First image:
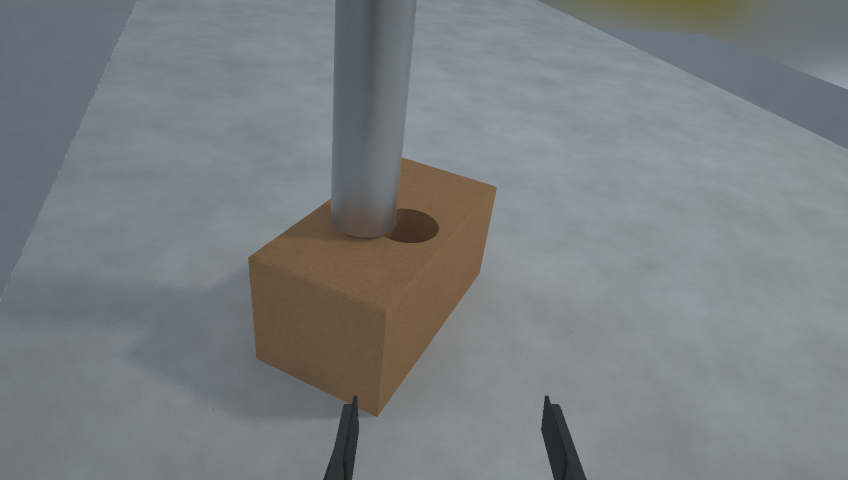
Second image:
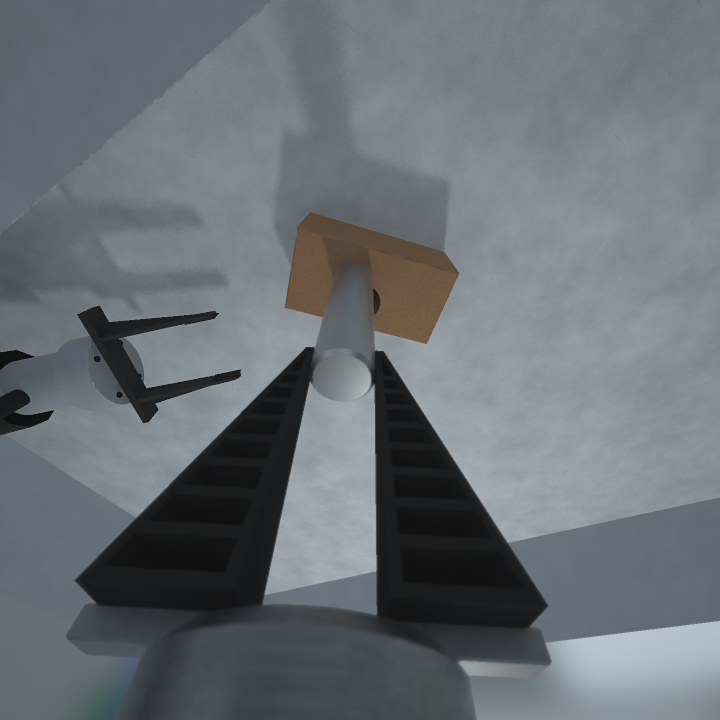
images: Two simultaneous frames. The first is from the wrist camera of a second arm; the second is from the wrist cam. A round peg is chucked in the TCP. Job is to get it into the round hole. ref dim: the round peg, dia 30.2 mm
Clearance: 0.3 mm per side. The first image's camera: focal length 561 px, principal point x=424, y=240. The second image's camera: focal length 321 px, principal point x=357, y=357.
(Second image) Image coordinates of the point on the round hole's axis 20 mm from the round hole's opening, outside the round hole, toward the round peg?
x=361, y=313
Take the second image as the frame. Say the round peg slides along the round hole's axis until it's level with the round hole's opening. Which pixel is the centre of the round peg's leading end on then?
x=353, y=279
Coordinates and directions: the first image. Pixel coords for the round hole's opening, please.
x=406, y=225
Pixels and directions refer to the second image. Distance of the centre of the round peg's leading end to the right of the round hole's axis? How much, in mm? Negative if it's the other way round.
-7.8
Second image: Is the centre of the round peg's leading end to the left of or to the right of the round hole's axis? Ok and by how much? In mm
7.8 mm left
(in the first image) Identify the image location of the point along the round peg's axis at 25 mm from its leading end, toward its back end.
x=366, y=175
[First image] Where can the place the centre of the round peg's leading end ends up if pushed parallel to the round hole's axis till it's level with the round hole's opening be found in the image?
x=363, y=224
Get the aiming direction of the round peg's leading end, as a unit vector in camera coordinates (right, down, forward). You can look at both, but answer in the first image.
[-0.11, 0.83, 0.55]
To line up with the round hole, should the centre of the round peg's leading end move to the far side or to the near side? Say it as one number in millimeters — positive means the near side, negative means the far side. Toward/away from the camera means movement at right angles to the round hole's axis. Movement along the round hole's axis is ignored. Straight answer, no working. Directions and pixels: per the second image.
-19.2
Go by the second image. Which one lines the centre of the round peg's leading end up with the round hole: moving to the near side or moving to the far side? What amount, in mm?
19.2 mm to the far side
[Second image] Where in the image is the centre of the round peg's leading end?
x=353, y=279
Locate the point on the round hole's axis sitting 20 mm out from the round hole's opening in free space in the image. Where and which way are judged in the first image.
x=410, y=188
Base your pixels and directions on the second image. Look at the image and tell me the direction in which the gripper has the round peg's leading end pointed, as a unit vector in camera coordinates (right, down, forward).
[0.03, -0.55, 0.83]
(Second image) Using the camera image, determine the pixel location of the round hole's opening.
x=361, y=302
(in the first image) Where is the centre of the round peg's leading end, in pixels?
x=363, y=223
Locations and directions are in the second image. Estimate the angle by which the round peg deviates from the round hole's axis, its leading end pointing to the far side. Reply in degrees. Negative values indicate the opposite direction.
0
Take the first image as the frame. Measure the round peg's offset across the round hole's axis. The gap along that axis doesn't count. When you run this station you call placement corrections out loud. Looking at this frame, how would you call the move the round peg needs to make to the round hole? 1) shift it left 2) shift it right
2
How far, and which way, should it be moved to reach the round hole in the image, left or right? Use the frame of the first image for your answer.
20.5 mm right
